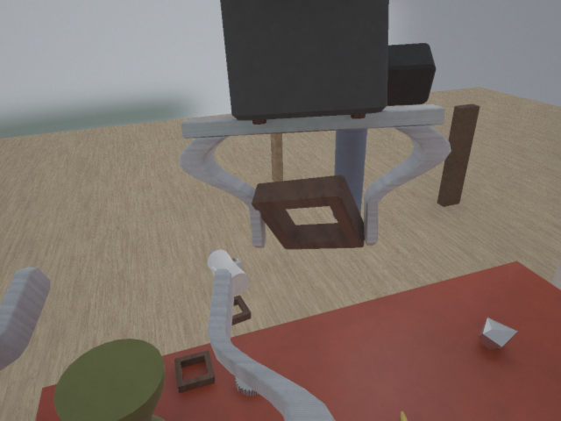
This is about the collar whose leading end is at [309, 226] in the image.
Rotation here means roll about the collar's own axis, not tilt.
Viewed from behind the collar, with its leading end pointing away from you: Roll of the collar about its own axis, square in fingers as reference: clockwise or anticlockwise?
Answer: clockwise
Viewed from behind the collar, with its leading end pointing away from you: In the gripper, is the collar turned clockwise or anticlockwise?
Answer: clockwise
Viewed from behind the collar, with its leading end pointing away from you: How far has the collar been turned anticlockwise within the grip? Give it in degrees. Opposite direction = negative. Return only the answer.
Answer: -17
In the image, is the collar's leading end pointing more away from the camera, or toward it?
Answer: toward
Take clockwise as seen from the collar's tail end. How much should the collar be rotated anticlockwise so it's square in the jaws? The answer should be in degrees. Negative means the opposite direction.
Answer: 17
